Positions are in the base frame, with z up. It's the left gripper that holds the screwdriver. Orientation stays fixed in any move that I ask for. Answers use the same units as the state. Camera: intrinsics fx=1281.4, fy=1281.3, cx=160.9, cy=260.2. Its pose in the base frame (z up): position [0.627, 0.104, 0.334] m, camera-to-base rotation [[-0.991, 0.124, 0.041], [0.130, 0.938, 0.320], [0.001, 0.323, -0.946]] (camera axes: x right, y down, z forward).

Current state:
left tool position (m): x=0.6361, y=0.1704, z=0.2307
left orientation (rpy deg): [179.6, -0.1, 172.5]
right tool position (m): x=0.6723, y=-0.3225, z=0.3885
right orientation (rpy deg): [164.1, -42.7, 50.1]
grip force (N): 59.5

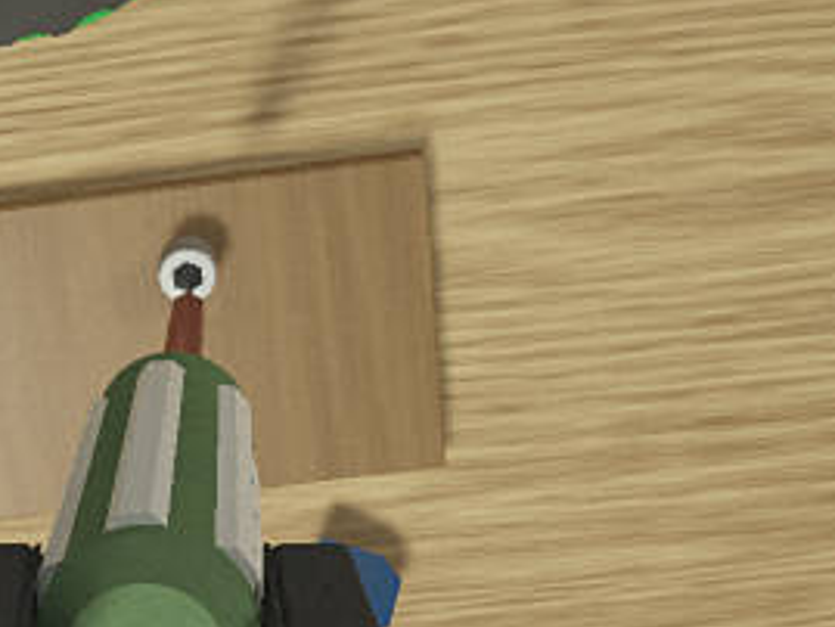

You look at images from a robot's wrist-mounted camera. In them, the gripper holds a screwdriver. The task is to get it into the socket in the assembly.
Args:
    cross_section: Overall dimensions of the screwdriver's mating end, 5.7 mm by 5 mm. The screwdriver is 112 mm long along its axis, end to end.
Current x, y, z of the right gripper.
x=0.6723, y=-0.3225, z=0.3885

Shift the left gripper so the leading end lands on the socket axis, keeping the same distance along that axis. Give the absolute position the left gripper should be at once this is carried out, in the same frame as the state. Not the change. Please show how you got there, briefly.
Now at x=0.6361, y=0.1704, z=0.2307
Move by x=0.0000, y=0.0025, z=0.0000
x: 0.6361 + 0.0000 = 0.6361
y: 0.1704 + 0.0025 = 0.1729
z: 0.2307 + 0.0000 = 0.2307
So: x=0.6361, y=0.1729, z=0.2307

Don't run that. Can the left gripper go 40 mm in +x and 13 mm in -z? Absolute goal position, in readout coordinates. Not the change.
x=0.6761, y=0.1704, z=0.2177
